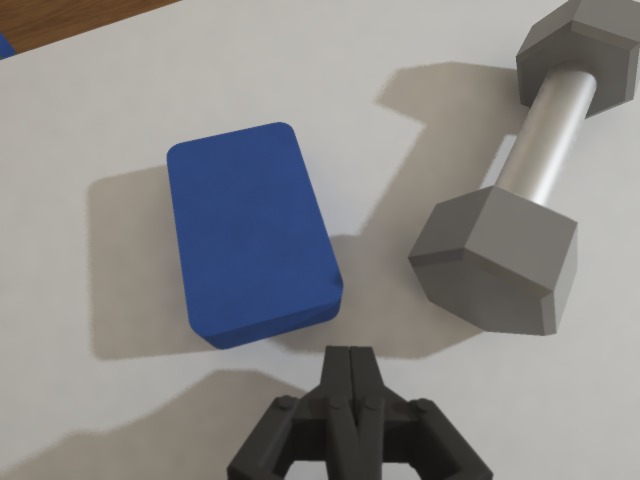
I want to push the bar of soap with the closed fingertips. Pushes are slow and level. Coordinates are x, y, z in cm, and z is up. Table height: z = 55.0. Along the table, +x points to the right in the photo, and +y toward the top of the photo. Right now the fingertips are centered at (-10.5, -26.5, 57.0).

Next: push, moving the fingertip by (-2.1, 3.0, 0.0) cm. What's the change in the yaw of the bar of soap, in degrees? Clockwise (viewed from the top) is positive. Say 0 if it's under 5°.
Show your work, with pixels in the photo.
The push goes from (348, 365) to (295, 289).
In the photo, it goes mostly up.
The center of mass is at (252, 229). Projected to the push's height, it's at (250, 223).
The push's line passes through the center of mass.
Pushing up, through the center of mass, slides it with almost no turn.
Answer: 0

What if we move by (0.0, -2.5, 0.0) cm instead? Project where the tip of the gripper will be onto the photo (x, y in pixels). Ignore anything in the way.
(350, 441)

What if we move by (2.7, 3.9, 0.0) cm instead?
(411, 268)
